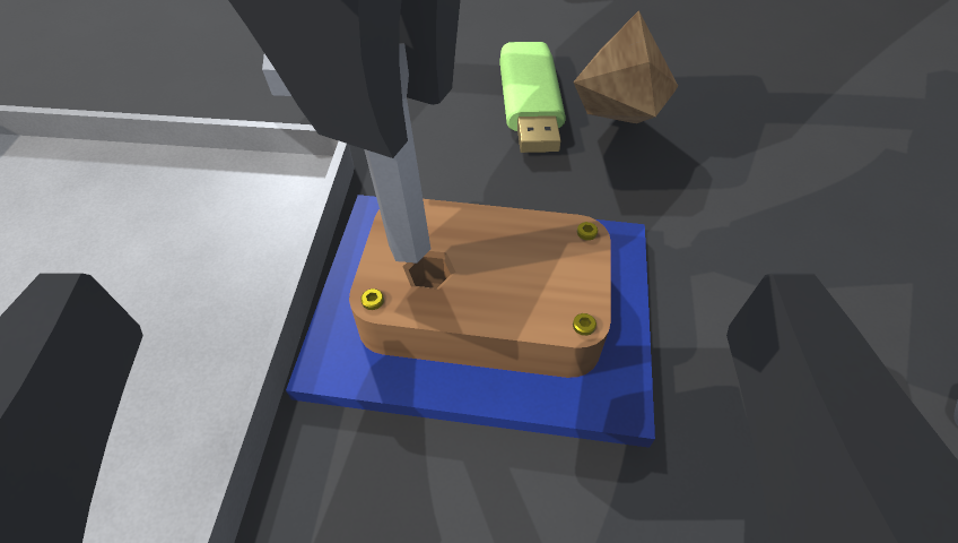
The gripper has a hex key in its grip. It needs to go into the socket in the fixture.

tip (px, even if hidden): (410, 248)
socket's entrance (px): (429, 269)
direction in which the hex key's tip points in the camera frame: [0.03, 0.58, 0.81]
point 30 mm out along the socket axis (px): (418, 169)
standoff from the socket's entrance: 7 mm
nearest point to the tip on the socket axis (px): (427, 249)
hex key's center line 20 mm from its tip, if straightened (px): (400, 180)
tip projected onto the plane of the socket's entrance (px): (412, 268)
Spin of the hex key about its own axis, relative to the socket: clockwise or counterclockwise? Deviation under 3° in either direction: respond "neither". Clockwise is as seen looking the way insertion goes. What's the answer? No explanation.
neither
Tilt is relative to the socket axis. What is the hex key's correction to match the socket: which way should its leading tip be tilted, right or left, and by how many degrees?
Left, 2 degrees
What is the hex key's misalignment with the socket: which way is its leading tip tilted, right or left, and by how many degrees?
Right, 2 degrees
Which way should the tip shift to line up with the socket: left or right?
right
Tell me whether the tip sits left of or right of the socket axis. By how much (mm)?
left, 4 mm
